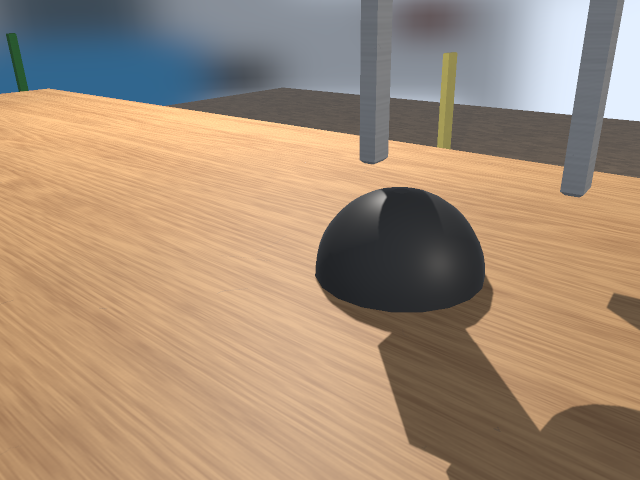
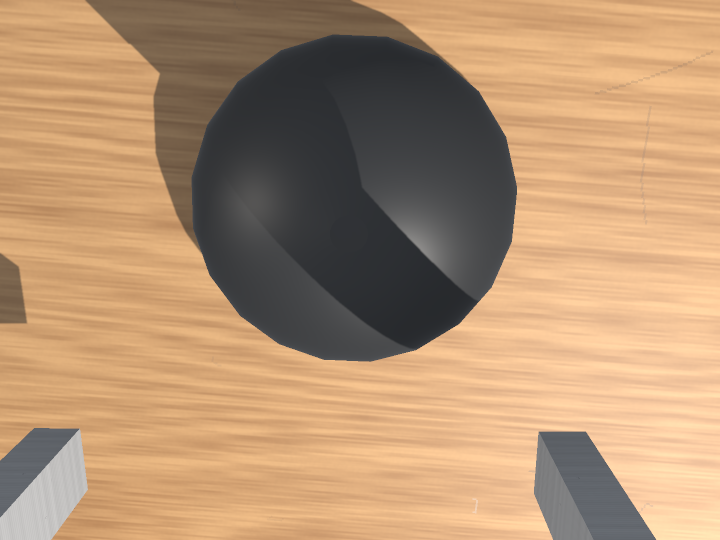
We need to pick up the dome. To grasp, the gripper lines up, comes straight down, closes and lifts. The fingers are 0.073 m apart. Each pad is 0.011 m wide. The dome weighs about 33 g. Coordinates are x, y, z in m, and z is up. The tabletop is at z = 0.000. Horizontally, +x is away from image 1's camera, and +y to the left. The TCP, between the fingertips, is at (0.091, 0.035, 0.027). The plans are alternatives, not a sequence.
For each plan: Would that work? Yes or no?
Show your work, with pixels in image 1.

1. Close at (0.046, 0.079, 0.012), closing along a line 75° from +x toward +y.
Open fingertips: (249, 253) and (473, 275)
Their height above the table: 0.012 m
Way in: clear.
The fingers overlap it by 0.013 m from their tips.
They meet a corner or a slope.
That's too steep for friction to hold.
Answer: No

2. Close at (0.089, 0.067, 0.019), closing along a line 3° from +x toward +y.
Open fingertips: (367, 173) and (396, 234)
Their height above the table: 0.019 m
Way in: a finger hits the dome at (411, 213).
Answer: No
